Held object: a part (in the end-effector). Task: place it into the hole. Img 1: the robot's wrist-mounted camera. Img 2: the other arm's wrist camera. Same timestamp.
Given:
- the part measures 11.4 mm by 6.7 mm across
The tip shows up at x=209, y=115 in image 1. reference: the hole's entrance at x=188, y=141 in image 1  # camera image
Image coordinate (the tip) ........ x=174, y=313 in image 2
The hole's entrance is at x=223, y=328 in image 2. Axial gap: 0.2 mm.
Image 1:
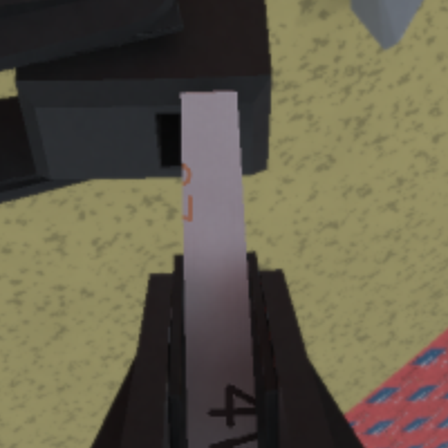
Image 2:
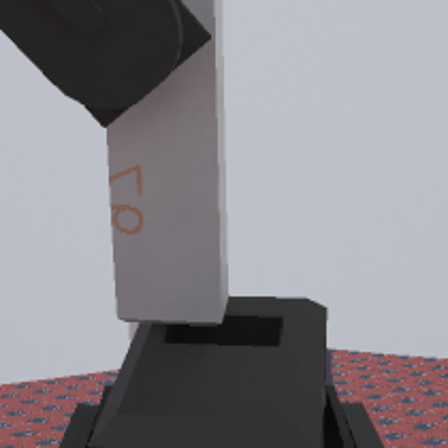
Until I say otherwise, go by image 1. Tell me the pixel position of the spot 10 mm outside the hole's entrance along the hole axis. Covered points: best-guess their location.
x=189, y=208
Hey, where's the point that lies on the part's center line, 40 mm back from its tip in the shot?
x=221, y=420
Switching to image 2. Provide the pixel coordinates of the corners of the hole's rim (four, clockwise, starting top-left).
x=173, y=311, x=282, y=314, x=278, y=345, x=162, y=341
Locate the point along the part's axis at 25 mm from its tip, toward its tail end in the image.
x=165, y=96
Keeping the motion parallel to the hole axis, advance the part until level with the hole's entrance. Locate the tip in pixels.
x=174, y=314
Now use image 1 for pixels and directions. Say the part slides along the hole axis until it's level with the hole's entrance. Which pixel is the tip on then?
x=209, y=114
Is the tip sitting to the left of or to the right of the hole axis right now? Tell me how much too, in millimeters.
right, 2.7 mm
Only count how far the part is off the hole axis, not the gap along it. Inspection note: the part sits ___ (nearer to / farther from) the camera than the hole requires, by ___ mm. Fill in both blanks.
Nearer to, 5.9 mm
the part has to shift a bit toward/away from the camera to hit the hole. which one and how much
away, 5.9 mm
